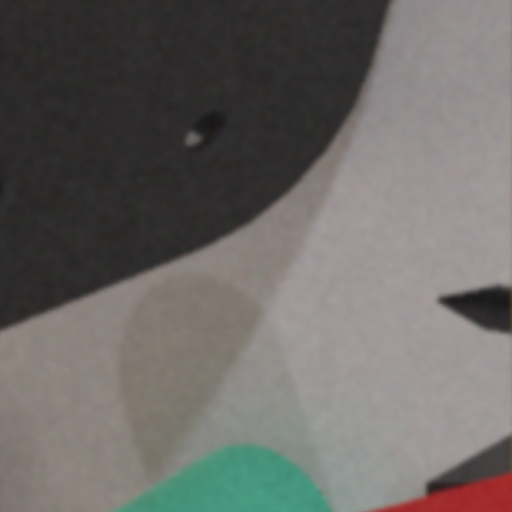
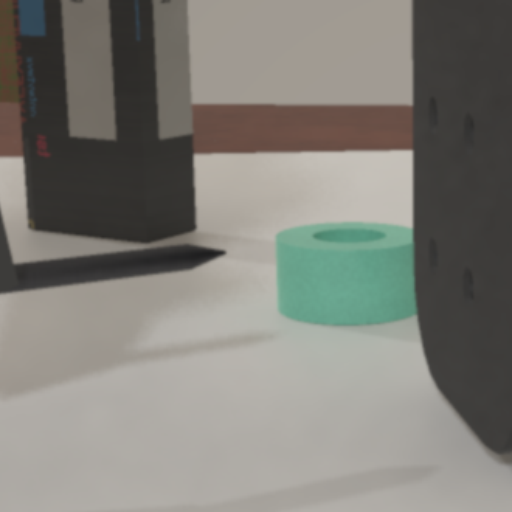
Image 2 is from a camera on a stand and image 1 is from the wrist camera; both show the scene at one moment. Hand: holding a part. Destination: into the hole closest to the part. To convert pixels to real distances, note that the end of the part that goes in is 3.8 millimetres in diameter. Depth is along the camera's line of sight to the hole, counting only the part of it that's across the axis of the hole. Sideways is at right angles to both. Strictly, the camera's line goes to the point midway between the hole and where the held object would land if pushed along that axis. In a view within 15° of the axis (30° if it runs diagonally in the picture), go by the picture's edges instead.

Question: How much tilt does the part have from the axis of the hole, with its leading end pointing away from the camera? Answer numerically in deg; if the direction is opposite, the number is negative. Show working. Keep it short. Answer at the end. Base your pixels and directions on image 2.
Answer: If it were straight, the part would be seen about 85° from end-on
It's seen about 66° from end-on
Its rear end leans 85 - 66 = 19° nearer to the camera, so its leading end points further from the camera
=> 19
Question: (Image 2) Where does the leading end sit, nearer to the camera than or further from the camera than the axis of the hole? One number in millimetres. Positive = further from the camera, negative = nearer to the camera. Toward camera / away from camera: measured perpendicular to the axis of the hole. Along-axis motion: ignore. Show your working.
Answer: Image 2: leading end at (225, 252), hole at (433, 255)
Image 1: leading end at (438, 299), hole at (212, 133)
Let g be the gap along the axis, d the offset away from image 2's camera, and s the offset downward in image 2
s ≈ -1.9 mm
In image 2 it looks 30.0 mm out along the axis: 0.97 g + 0.22 d = 30.0
In image 1 it looks 2.9 mm across the axis (down is positive): 0.67 d - 0.74 s = 2.9
Solving: g = 30.4 mm, d = 2.2 mm
=> 2.2
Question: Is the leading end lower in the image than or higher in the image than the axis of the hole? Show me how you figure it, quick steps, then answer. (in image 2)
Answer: Leading end at (225, 252), hole at (433, 255)
Gap along the axis ≈ 30.3 mm
Pushed straight in, it lands at (429, 243)
Its miss has a component of 12.7 px toward the top of the picture
Scale that way ≈ 6.67 px/mm
Offset = 12.7 / 6.67 = 1.9 mm
=> higher
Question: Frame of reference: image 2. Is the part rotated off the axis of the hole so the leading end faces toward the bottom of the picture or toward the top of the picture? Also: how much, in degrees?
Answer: up, 4°
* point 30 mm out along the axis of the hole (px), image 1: (454, 266)
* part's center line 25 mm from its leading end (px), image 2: (56, 272)
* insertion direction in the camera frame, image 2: [0.96, -0.06, 0.27]
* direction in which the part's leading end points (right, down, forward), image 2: [0.82, -0.14, 0.56]
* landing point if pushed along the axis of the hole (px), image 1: (192, 161)
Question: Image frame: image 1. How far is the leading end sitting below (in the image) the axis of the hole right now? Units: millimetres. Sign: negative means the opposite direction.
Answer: 2.9
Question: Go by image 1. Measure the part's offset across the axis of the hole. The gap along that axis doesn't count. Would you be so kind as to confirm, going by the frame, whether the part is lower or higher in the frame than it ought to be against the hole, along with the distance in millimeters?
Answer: Lower, 2.9 mm
